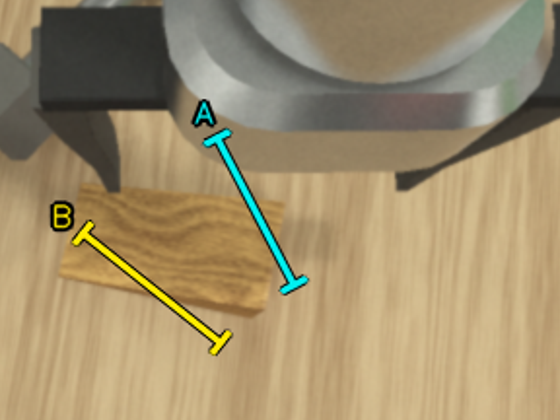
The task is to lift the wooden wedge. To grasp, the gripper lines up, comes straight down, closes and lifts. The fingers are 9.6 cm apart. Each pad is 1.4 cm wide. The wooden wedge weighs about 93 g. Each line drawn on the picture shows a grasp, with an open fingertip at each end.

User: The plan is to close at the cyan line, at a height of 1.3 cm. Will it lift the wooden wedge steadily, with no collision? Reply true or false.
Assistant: false
